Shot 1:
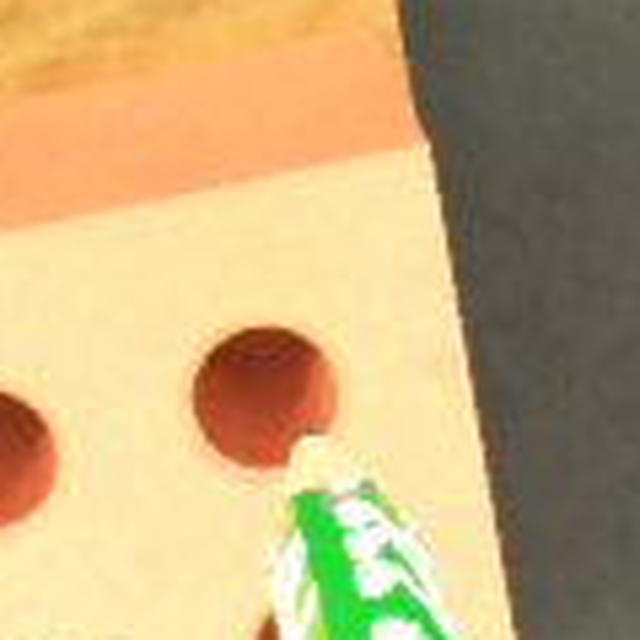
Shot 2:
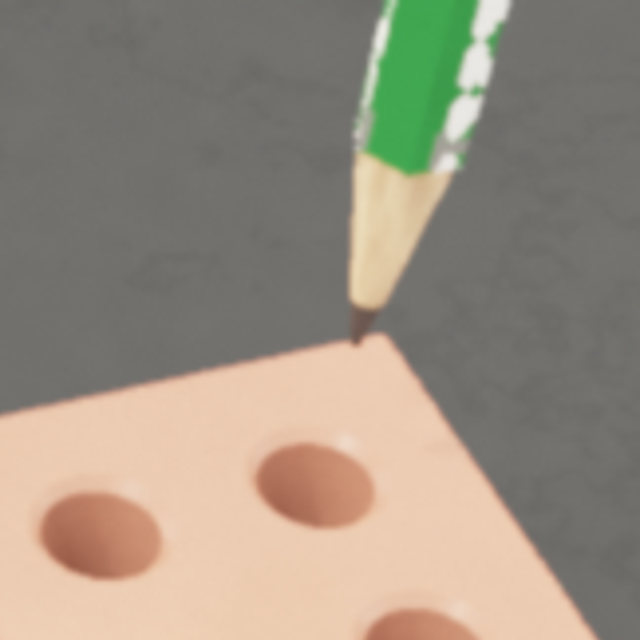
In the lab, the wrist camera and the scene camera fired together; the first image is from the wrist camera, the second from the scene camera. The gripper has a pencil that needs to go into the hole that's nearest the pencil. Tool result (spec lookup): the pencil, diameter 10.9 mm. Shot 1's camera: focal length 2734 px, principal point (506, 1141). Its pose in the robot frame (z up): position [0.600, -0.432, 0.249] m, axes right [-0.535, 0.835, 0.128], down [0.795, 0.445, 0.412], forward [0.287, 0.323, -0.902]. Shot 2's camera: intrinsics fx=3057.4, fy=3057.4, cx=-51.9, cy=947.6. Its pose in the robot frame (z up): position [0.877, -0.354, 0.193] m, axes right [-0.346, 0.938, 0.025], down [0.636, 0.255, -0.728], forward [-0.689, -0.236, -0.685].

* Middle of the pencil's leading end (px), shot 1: (306, 428)
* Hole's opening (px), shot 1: (267, 403)
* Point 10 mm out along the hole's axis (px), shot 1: (278, 448)
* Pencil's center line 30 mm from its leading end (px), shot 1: (351, 582)
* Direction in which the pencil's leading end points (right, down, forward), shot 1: [-0.16, -0.56, 0.81]
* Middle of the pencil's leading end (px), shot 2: (355, 344)
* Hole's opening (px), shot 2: (318, 477)
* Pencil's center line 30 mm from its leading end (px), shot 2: (424, 85)
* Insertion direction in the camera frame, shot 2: [-0.10, 0.60, 0.80]
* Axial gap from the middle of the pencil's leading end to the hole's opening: 14 mm
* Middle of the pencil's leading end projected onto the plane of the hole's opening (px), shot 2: (326, 452)
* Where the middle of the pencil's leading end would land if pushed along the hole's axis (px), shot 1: (288, 364)
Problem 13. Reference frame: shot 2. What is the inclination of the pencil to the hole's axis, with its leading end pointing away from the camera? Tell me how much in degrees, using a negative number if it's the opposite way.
-1
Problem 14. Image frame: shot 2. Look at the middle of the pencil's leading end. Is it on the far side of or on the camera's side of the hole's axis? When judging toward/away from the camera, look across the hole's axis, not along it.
Far side
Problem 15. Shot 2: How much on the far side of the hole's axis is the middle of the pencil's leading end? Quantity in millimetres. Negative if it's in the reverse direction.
4
